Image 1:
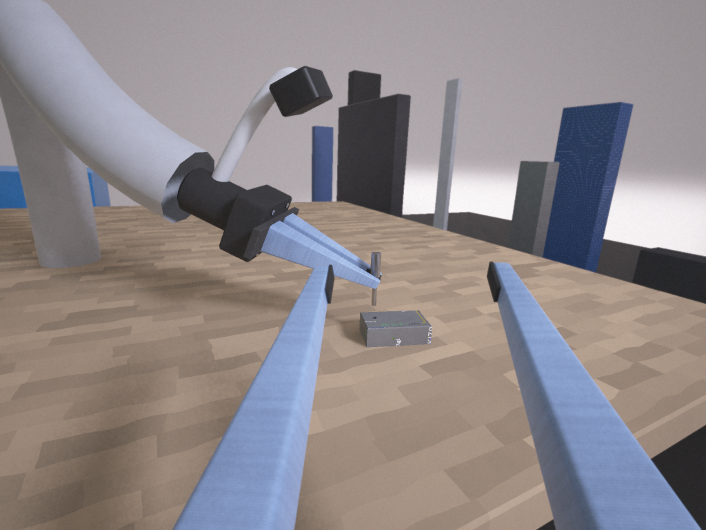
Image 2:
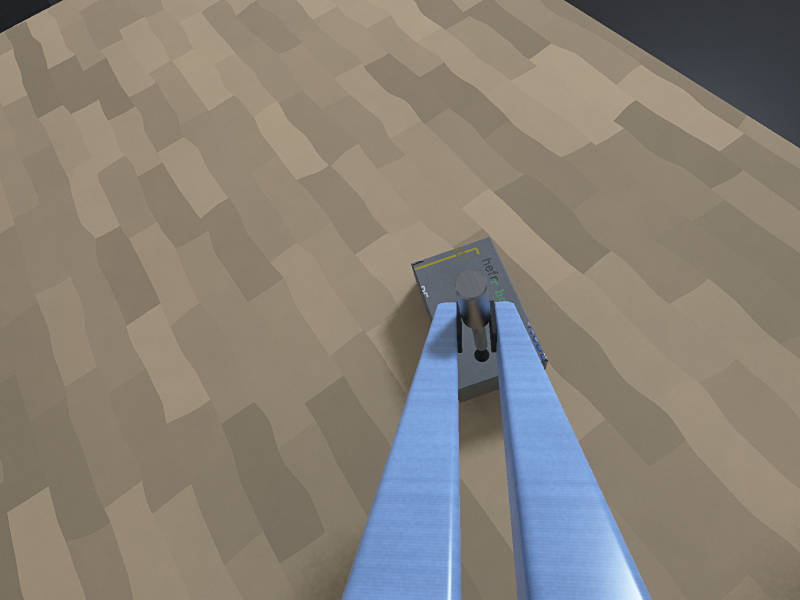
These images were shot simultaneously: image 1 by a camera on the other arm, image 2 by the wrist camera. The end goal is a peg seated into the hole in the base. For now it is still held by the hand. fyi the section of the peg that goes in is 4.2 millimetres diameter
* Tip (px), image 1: (373, 305)
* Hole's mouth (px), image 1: (373, 317)
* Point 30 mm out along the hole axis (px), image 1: (375, 285)
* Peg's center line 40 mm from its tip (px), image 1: (375, 260)
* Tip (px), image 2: (481, 344)
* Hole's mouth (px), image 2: (481, 354)
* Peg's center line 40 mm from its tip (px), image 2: (472, 295)
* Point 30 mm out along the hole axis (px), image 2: (480, 323)
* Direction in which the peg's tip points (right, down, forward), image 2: [0.20, 0.42, 0.89]
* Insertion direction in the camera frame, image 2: [0.15, 0.43, 0.89]
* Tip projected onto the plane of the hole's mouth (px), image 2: (481, 356)
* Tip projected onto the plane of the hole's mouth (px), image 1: (373, 317)

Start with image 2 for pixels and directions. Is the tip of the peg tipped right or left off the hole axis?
Right

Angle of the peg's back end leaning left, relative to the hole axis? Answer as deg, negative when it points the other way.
3

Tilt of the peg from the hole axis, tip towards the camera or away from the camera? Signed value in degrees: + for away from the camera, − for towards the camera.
1
